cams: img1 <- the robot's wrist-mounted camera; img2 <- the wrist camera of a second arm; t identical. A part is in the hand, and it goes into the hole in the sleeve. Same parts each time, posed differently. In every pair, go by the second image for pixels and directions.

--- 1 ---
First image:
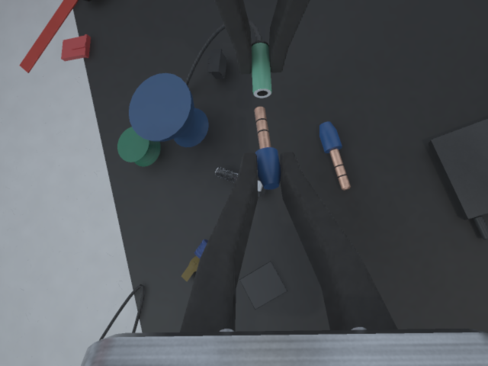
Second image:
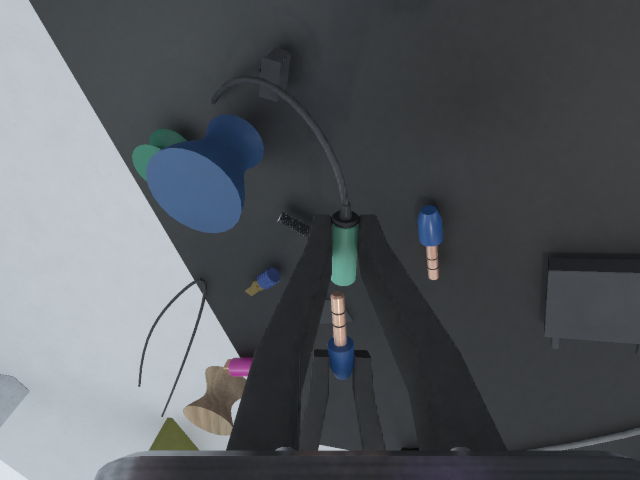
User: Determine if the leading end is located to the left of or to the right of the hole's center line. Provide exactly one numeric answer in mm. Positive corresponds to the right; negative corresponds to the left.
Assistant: -2

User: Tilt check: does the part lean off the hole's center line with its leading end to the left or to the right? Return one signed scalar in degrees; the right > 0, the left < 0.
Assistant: -5
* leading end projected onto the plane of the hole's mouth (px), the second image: [337, 277]

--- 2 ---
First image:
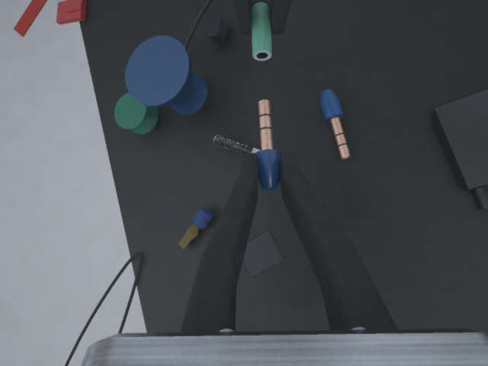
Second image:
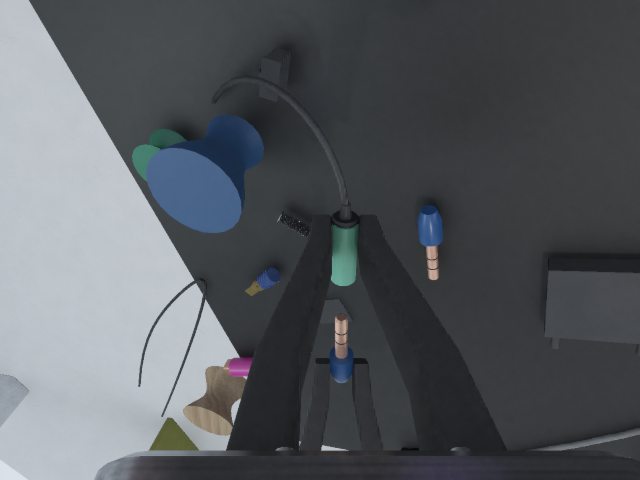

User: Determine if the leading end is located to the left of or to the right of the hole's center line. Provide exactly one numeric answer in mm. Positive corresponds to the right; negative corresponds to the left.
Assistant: 0

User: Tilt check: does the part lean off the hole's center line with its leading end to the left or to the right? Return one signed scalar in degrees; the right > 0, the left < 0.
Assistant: -2

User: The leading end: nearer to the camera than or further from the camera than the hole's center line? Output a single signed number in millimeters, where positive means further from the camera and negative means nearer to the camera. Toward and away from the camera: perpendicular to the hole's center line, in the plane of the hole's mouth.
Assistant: 2
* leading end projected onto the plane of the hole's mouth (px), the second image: [342, 275]

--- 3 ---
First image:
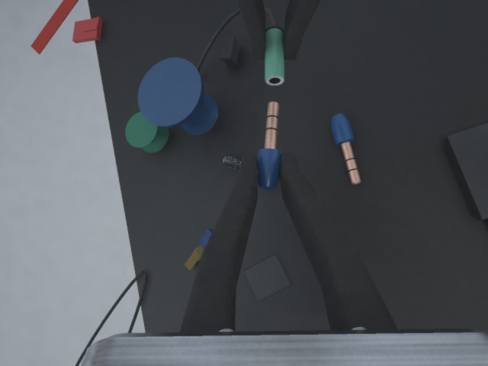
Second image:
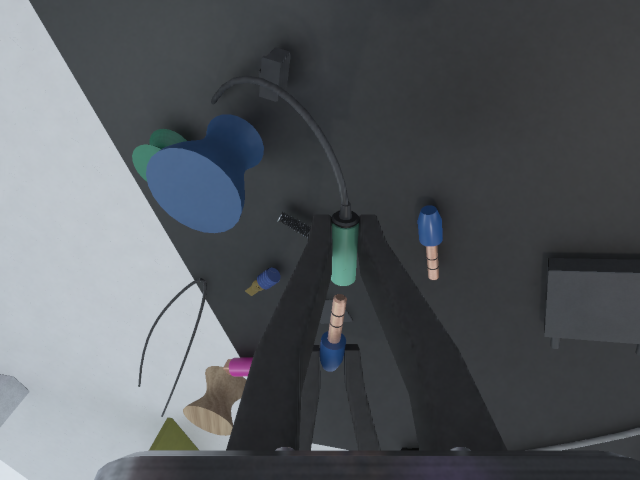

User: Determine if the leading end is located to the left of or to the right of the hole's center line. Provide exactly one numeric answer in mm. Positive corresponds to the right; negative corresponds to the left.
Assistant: -1

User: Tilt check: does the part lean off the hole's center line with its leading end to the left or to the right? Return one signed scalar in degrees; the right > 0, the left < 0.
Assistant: 5

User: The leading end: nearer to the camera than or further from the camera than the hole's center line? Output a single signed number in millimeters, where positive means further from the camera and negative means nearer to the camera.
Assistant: 1
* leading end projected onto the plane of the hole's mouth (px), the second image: [341, 275]

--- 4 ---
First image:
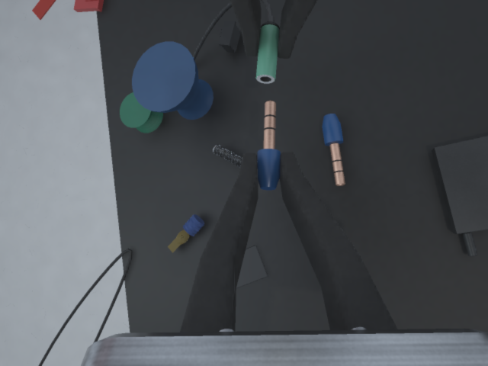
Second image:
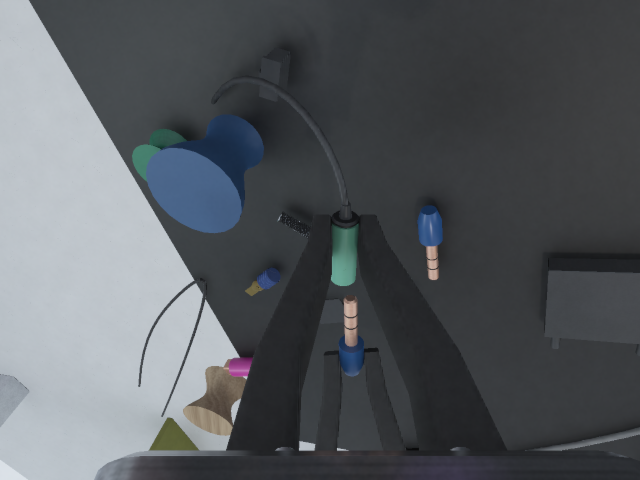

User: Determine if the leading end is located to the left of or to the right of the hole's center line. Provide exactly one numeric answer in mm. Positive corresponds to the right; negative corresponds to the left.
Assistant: 4

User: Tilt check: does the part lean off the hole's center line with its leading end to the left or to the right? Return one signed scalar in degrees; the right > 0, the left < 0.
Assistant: -3

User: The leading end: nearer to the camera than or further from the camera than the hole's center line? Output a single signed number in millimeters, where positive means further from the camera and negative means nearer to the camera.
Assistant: 1
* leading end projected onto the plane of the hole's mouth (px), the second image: [351, 276]

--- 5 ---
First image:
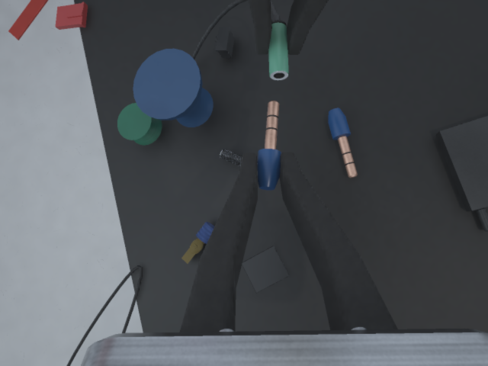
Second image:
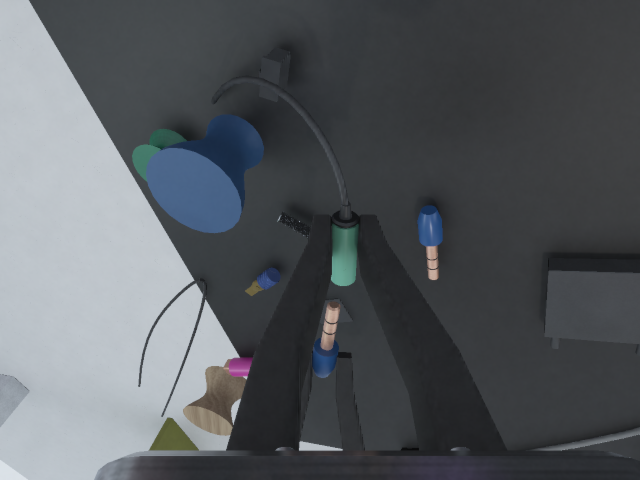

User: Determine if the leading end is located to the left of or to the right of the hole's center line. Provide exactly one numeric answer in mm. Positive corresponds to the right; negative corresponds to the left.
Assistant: -4

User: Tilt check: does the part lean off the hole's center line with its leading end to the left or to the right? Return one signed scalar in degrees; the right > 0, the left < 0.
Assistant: 6
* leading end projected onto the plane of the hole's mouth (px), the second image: [334, 277]

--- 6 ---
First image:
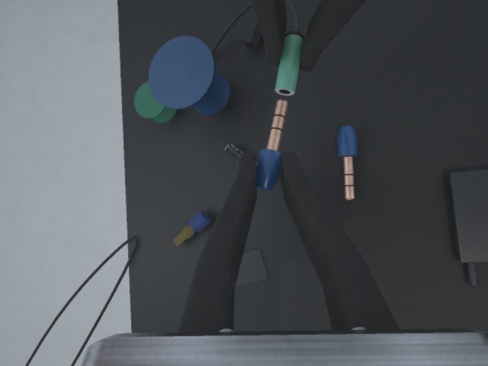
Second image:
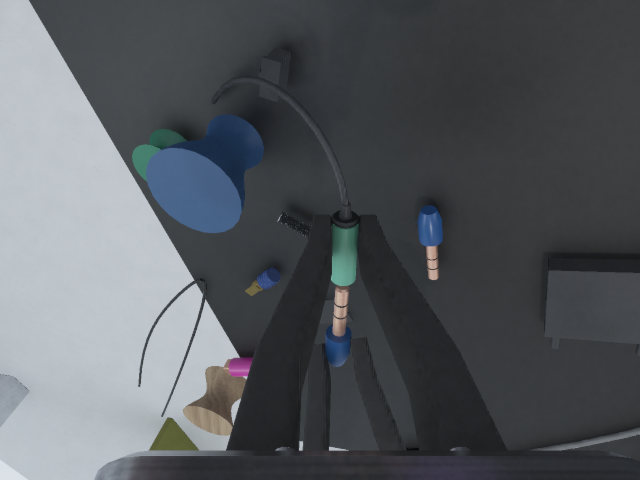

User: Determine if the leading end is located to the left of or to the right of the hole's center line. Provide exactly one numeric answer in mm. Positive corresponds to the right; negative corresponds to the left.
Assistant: 0

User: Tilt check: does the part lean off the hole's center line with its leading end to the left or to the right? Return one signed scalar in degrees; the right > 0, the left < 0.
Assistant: 2

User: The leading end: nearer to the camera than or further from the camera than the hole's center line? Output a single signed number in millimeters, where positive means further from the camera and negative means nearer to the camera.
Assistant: 0
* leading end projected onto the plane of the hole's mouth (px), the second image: [342, 277]
